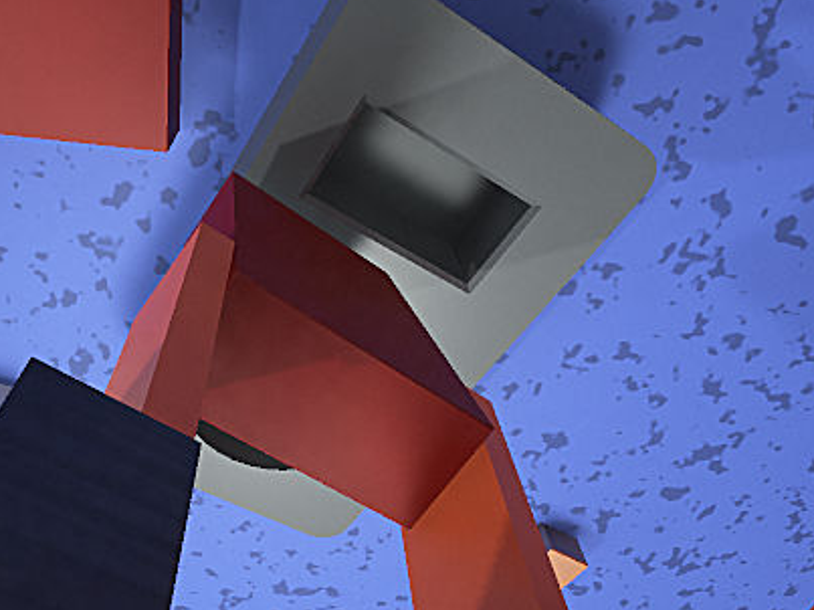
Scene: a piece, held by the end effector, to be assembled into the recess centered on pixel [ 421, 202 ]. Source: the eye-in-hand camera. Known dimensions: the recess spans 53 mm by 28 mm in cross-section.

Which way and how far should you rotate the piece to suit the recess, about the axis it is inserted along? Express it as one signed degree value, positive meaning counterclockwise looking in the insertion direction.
+4°
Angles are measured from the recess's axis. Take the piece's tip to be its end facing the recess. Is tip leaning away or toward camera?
away
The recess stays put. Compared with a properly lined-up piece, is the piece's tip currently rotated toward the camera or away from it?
The tip is rotated 9° away from the camera.
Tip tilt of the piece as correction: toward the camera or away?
As correction, the tip should be tilted 9° toward the camera.
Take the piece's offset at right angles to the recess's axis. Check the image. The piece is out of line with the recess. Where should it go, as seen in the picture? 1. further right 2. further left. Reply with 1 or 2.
1
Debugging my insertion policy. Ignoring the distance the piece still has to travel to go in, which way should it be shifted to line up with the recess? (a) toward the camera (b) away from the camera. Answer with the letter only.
a
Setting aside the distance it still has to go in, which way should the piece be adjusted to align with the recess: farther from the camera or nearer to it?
Nearer
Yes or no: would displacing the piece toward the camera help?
Yes
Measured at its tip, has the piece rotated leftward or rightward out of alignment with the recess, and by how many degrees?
Leftward, 8°
